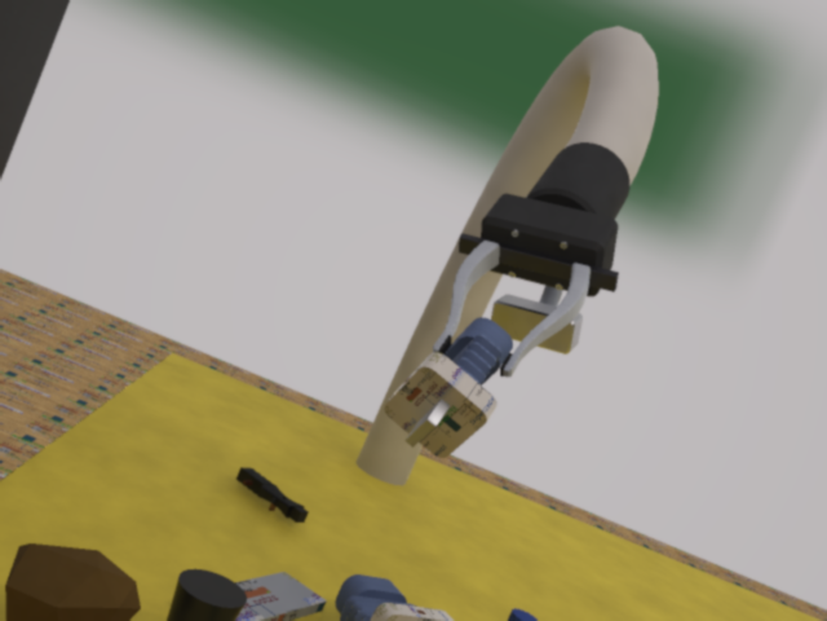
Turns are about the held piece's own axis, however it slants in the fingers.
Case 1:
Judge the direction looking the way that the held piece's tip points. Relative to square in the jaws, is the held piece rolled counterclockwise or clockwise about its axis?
Counterclockwise
